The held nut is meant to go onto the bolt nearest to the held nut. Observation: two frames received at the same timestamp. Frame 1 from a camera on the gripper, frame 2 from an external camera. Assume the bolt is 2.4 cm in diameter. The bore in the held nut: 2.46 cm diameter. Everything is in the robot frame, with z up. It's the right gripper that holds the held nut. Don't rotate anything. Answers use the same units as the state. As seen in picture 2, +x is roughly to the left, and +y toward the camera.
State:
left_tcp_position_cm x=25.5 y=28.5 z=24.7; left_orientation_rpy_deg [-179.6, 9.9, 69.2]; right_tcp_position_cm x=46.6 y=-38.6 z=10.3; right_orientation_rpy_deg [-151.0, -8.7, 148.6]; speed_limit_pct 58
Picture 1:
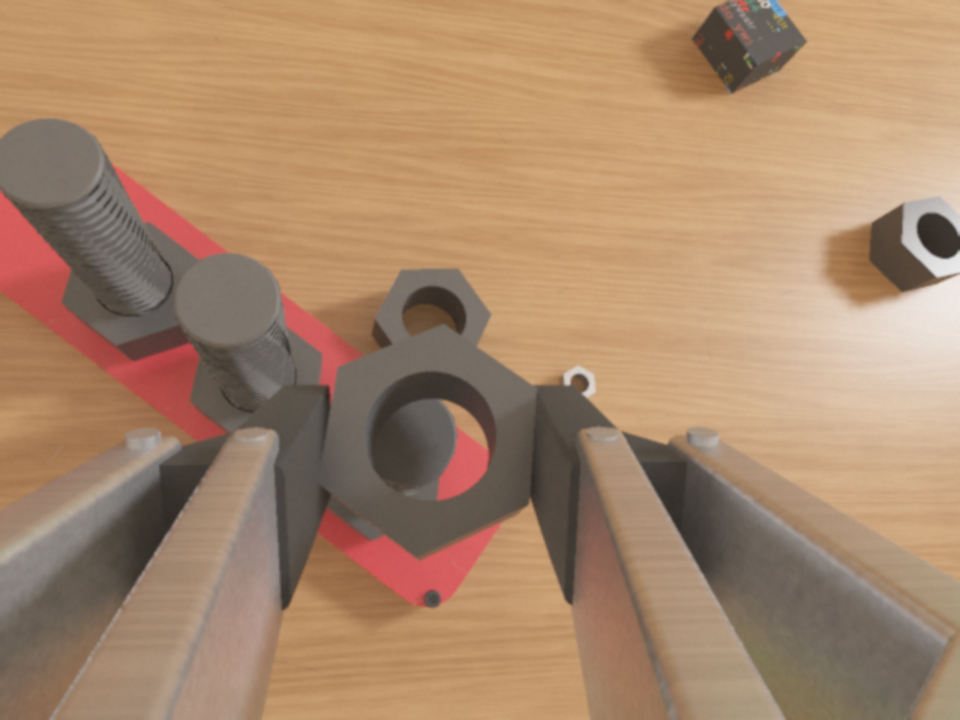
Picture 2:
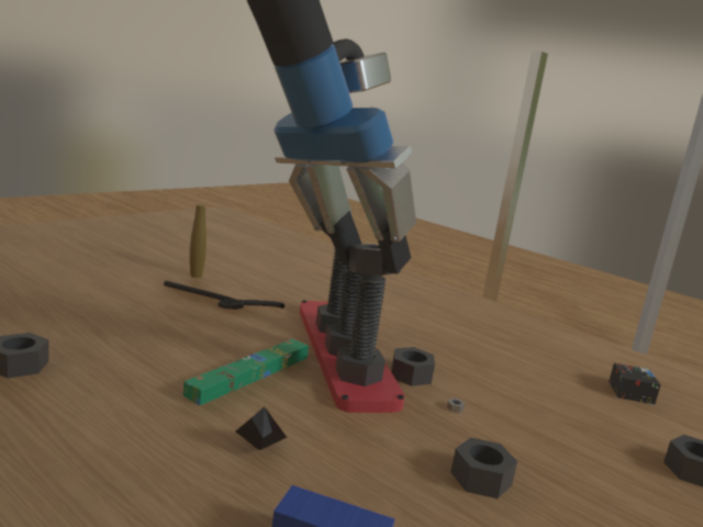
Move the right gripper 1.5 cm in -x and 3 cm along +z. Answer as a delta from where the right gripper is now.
x=-1.5 y=0.0 z=3.0
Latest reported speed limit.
58%
